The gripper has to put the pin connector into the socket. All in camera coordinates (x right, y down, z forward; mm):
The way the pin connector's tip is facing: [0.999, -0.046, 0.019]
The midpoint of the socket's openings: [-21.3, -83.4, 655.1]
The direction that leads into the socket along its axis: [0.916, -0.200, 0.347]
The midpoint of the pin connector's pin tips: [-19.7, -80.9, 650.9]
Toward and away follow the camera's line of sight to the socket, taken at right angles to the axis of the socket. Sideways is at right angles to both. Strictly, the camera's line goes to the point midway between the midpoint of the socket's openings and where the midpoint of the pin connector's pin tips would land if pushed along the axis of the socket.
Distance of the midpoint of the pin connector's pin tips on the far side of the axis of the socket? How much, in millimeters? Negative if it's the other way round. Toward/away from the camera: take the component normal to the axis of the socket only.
-4.7
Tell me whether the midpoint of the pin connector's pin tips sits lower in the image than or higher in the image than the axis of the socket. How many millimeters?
Lower, 2.1 mm
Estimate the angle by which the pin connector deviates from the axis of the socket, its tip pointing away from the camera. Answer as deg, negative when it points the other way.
-20.3
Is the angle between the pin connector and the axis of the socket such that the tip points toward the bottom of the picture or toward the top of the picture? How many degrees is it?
Down, 7.0°
